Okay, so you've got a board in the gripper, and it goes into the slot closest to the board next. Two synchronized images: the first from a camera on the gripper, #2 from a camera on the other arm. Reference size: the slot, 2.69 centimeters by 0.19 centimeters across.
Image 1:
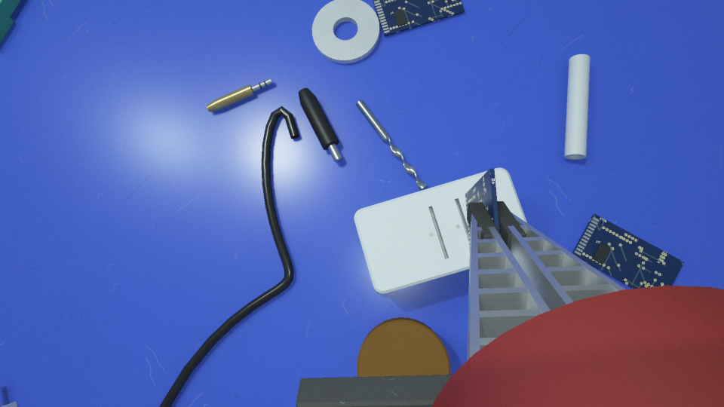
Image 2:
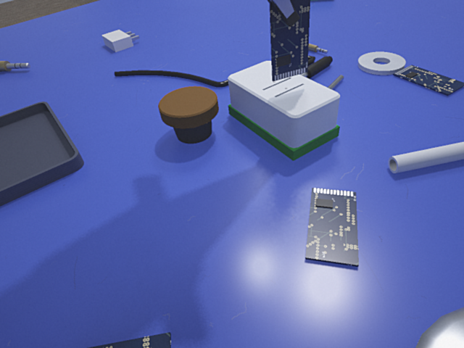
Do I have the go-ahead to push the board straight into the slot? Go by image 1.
Not yet. Twist the board 14.1° counterclockwise, as seen from its back end. Then slide it straight in.

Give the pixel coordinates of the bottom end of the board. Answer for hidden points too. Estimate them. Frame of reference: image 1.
(469, 222)

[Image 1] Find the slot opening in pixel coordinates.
(465, 224)

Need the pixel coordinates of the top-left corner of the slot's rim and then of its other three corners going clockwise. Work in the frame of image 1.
(454, 199), (458, 198), (475, 250), (472, 251)

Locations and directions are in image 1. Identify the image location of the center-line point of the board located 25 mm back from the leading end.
(479, 216)

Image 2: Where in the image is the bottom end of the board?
(289, 76)

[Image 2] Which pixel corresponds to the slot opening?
(289, 90)

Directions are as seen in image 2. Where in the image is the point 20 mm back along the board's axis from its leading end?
(289, 47)

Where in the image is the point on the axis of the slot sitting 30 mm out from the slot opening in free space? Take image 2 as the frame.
(290, 48)

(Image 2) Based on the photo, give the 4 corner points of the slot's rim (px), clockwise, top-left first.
(274, 96), (302, 83), (304, 84), (275, 97)

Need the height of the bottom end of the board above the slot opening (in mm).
10.4 mm

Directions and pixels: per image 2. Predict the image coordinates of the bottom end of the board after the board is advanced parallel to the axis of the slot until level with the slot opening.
(289, 90)

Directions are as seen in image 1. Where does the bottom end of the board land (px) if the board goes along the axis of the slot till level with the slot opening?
(465, 224)
